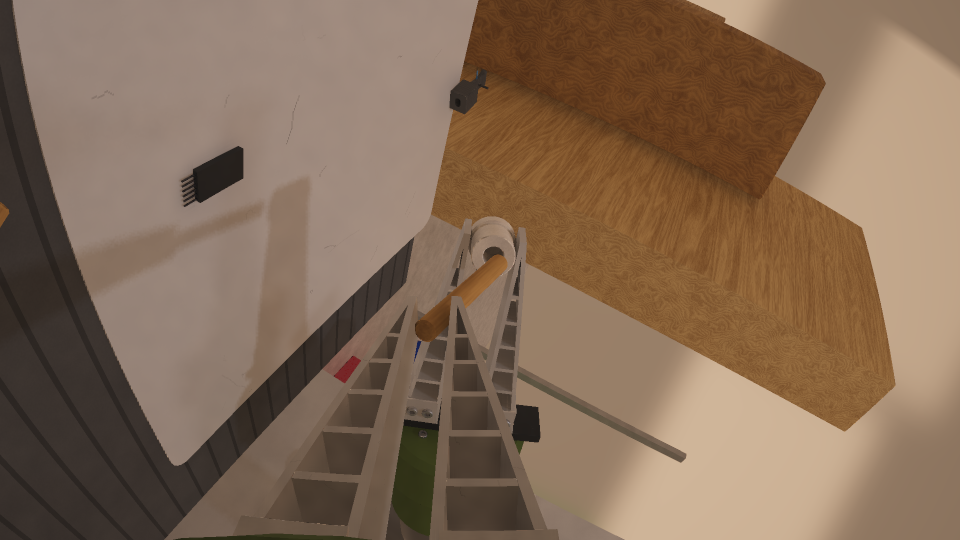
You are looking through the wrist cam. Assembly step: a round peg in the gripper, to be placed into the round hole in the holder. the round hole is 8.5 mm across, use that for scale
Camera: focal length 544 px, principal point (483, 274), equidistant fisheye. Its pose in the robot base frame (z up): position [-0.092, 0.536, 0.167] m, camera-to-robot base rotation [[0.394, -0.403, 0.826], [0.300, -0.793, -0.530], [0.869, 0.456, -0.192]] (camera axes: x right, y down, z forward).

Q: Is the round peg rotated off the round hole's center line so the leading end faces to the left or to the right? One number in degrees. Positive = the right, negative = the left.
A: +23
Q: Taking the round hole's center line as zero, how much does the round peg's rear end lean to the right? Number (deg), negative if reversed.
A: -23
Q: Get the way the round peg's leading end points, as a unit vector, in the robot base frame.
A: [1.00, -0.08, 0.01]
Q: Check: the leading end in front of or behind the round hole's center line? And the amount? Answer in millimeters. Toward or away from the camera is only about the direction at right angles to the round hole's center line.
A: In front, 1 mm
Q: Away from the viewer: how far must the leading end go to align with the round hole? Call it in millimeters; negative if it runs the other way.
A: +1
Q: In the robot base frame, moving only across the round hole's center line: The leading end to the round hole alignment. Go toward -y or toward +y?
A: -y
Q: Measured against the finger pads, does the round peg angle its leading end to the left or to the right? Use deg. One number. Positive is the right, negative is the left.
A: +23
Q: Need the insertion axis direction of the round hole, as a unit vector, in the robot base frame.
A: [0.91, -0.21, -0.36]
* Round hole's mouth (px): (493, 256)
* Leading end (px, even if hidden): (499, 262)
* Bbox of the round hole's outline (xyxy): [482, 246, 503, 266]
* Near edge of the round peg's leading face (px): (498, 255)
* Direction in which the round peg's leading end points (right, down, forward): [0.38, -0.34, 0.86]
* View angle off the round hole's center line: 20°
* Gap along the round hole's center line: 10 mm
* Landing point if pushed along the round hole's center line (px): (498, 254)
